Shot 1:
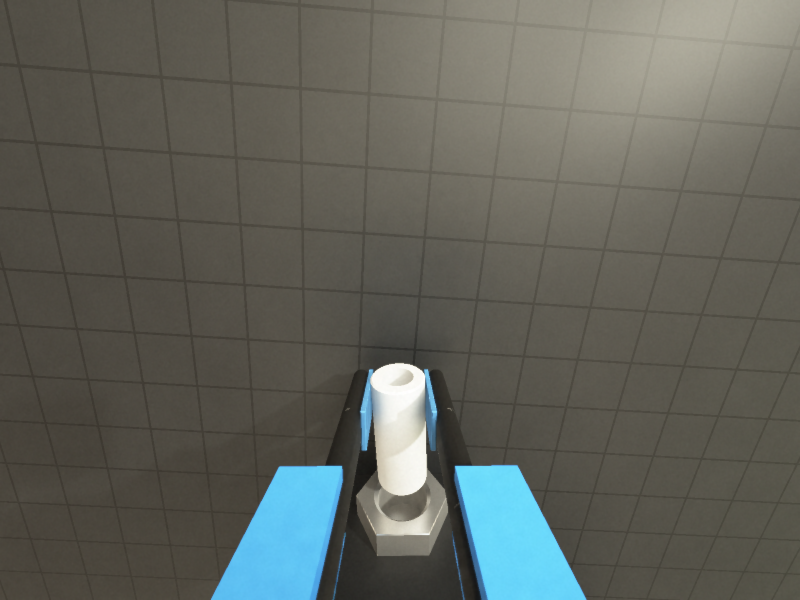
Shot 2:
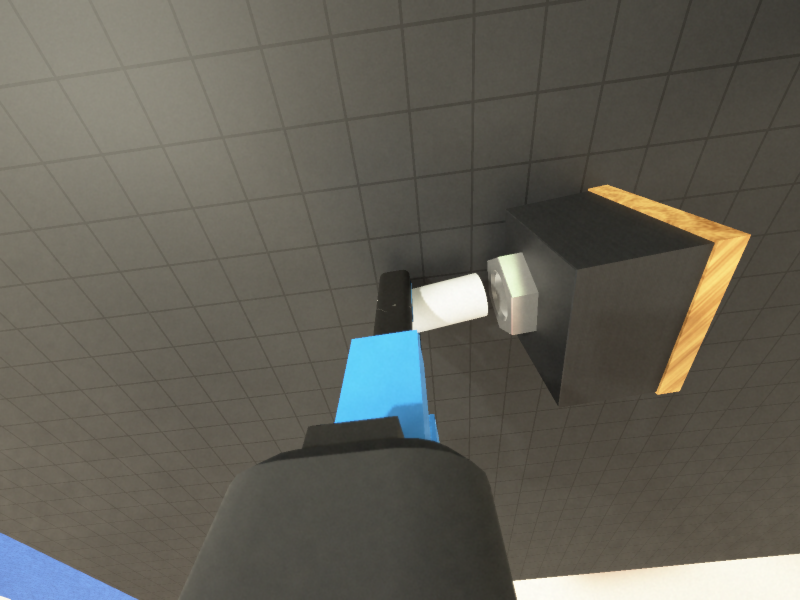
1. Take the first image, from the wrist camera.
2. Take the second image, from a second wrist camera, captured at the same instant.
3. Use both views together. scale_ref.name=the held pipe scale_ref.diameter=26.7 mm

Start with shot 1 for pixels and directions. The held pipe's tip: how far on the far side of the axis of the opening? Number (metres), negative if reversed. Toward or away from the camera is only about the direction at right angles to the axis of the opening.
0.0044
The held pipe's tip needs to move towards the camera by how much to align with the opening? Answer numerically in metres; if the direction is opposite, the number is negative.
0.0044
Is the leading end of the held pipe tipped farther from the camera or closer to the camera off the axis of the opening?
farther
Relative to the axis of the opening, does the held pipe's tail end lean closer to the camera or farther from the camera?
closer
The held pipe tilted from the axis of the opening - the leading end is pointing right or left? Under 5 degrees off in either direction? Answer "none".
none
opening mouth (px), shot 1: (402, 494)
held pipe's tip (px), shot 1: (402, 472)
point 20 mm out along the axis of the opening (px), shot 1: (401, 463)
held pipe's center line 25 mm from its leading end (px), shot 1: (400, 436)
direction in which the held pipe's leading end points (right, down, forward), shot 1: [0.04, 0.95, 0.31]
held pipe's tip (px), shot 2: (480, 294)
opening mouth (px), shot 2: (498, 295)
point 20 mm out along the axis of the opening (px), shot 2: (464, 302)
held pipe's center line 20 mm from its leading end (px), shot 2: (447, 302)
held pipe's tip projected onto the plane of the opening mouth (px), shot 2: (496, 291)
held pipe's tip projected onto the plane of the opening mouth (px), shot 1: (402, 487)
